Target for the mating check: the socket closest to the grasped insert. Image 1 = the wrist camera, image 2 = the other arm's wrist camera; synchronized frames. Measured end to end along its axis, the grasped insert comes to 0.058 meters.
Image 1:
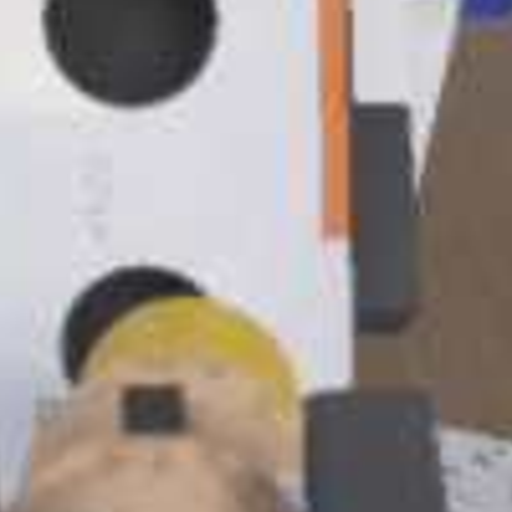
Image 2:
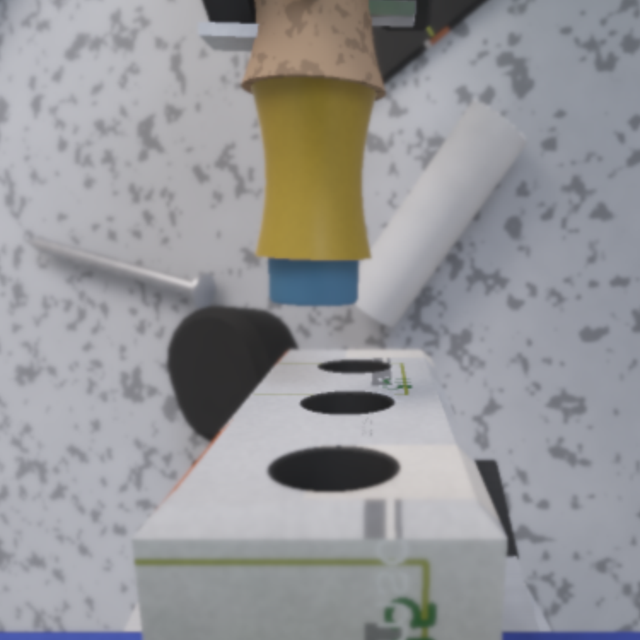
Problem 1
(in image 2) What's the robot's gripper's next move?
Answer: Move the grasped insert 4.1 mm right and 0.9 mm to the far side. Then push it straight in.
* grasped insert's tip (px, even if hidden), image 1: (193, 382)
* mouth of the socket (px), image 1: (144, 347)
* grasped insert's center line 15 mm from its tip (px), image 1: (181, 451)
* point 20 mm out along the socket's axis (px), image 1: (130, 432)
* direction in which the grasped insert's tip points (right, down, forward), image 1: [0.07, -0.21, 0.98]
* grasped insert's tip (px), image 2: (313, 301)
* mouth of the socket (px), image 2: (347, 402)
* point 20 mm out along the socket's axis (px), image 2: (345, 246)
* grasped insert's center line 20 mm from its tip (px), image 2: (314, 128)
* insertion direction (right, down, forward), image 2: [0.00, 0.97, 0.25]
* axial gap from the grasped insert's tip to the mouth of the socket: 13.4 mm
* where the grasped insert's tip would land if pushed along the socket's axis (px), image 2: (316, 404)
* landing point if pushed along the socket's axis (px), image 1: (196, 330)

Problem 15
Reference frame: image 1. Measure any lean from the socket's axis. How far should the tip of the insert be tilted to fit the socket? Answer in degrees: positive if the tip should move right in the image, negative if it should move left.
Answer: -1.9°

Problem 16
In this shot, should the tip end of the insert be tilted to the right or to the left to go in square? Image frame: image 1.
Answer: It should be tilted to the left.
